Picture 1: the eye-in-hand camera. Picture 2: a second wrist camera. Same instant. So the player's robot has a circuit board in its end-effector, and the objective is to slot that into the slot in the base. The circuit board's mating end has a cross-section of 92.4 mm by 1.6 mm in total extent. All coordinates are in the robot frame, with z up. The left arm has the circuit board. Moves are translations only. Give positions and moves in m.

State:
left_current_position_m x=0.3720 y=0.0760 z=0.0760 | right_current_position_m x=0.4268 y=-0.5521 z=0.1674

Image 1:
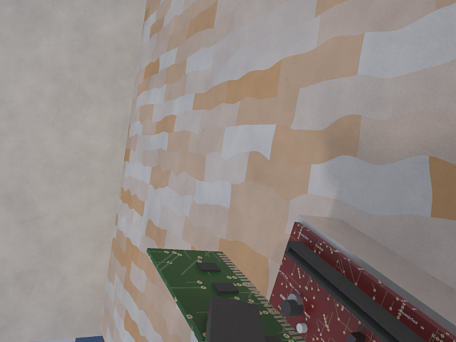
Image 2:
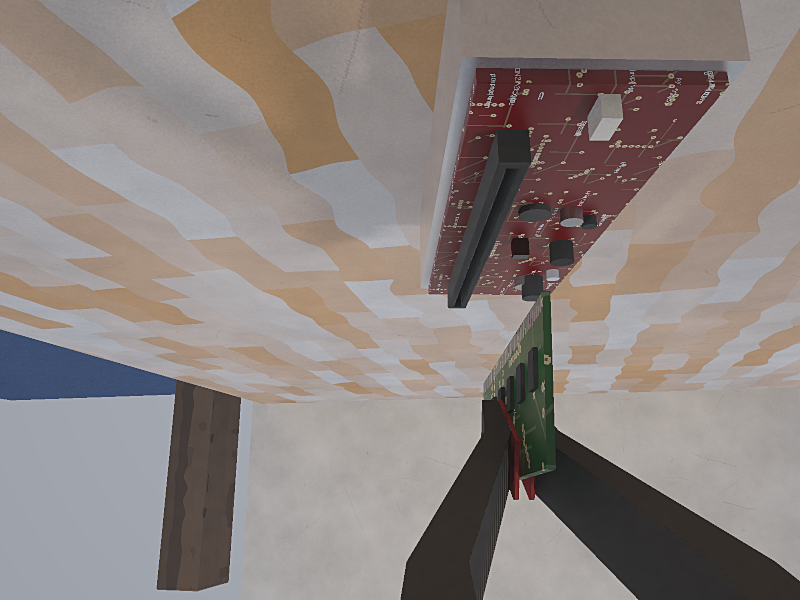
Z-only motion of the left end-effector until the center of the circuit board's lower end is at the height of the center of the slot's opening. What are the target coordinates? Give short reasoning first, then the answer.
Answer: Now at x=0.3720 y=0.0760 z=0.0760
Move by x=0.0000 y=0.0000 z=-0.0201
x: 0.3720 + 0.0000 = 0.3720
y: 0.0760 + 0.0000 = 0.0760
z: 0.0760 - 0.0201 = 0.0559
=> x=0.3720 y=0.0760 z=0.0559
